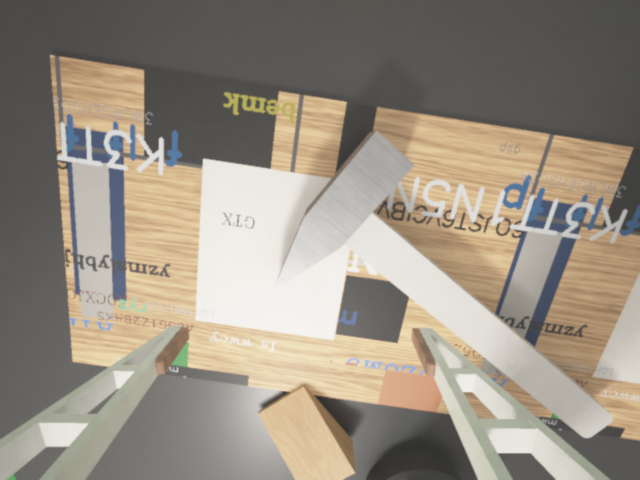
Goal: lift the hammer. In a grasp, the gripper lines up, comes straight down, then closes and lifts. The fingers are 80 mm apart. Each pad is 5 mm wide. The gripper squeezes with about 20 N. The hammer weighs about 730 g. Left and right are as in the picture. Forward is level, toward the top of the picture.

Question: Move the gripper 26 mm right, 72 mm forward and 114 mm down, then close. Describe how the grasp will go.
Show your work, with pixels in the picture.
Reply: Open fingertips: [289, 132] and [417, 131]
Their height above the table: 9 mm
Way in: clear.
The fingers overlap it by 21 mm from their tips.
They only catch its edge, so the first finger pushes it aside.
Answer: A finger catches its edge, and pushes it aside.
